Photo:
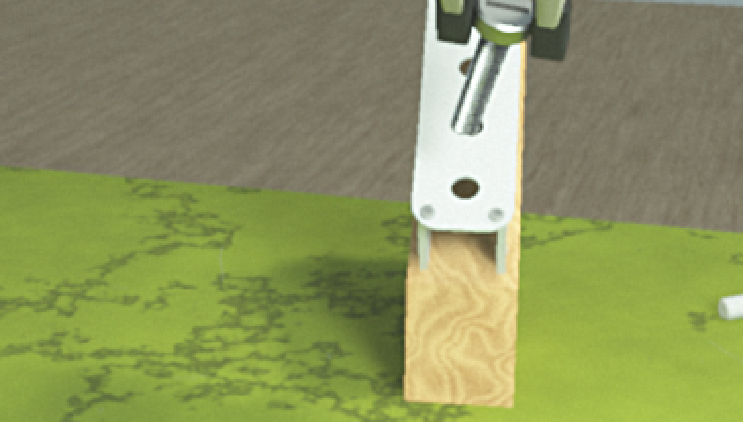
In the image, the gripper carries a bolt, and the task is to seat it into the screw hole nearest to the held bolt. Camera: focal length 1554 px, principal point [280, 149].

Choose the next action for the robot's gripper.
Swing the bolt's rear end 14.2° to the left and 5.1° nearer to the camera, pivoting on its tip. Move the bolt 0.7 mm further from the camera. Then slide it straight in.
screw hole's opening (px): [465, 187]
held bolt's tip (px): [464, 126]
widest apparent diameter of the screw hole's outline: 31 px
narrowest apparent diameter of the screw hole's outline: 25 px
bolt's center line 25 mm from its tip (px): [483, 73]
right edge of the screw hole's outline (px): [481, 187]
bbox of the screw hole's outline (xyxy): [449, 175, 481, 200]
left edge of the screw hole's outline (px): [449, 187]
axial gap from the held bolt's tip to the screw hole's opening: 35.2 mm
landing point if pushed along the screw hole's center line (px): [464, 189]
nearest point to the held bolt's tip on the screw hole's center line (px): [464, 124]
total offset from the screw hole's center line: 0.7 mm
